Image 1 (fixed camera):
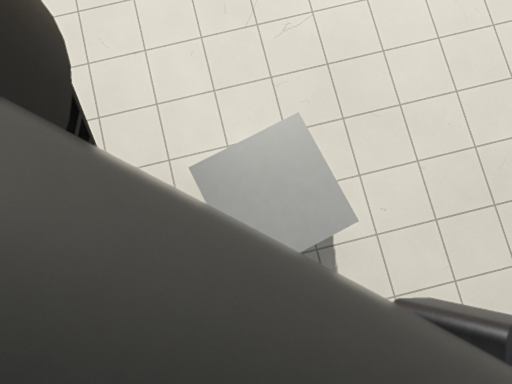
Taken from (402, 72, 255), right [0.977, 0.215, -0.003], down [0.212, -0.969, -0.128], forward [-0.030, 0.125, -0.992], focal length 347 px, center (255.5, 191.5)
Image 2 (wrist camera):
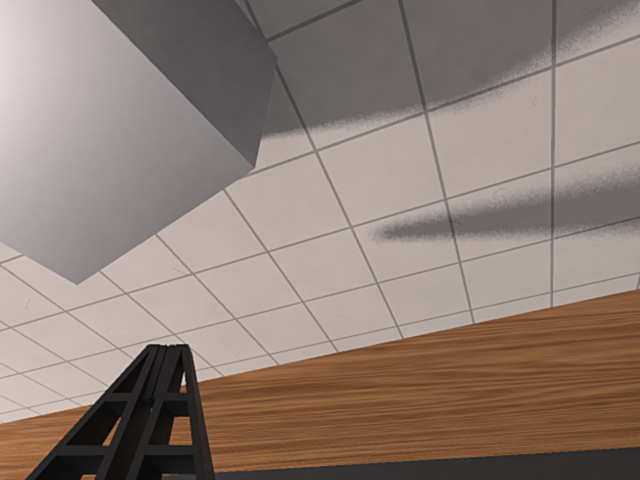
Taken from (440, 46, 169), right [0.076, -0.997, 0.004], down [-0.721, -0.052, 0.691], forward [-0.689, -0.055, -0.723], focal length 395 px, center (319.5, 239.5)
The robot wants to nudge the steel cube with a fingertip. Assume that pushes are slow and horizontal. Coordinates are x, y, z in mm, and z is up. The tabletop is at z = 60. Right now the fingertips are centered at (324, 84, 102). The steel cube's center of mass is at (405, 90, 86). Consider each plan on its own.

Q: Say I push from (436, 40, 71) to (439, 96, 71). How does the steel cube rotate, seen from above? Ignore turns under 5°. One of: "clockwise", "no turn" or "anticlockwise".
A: anticlockwise

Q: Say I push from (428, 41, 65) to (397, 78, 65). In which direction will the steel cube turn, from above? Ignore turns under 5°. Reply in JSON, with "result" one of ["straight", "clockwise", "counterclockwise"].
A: {"result": "clockwise"}

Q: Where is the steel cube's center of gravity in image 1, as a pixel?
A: (270, 200)

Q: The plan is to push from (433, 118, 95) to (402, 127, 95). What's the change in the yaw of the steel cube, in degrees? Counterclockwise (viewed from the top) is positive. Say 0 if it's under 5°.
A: 25

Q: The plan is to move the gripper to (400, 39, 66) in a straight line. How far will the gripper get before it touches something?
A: About 70 mm

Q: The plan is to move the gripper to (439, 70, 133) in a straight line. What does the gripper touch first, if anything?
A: Nothing

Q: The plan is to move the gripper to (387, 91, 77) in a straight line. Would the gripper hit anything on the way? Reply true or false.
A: true

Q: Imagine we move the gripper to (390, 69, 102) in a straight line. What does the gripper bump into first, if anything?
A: The steel cube
